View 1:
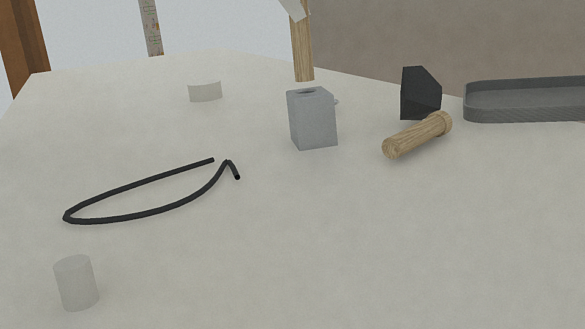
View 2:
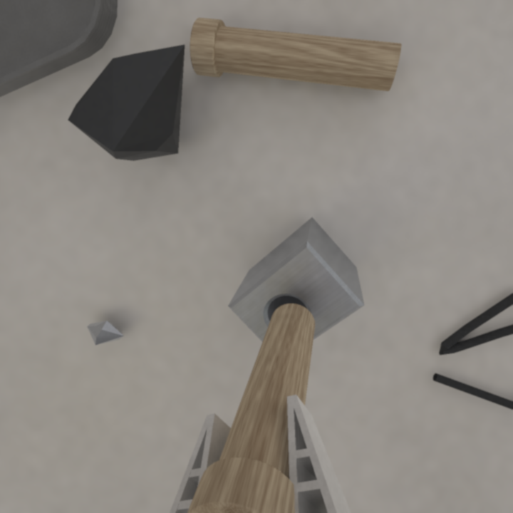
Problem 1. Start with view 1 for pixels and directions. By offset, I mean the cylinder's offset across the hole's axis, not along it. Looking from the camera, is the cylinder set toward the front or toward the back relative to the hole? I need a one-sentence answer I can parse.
It is set toward the front.

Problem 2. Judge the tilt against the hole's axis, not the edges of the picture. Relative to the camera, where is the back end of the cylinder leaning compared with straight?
Away from the camera

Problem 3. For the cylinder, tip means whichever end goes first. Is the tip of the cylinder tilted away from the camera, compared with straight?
No

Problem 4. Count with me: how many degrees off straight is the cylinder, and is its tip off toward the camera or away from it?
2 degrees, toward the camera.
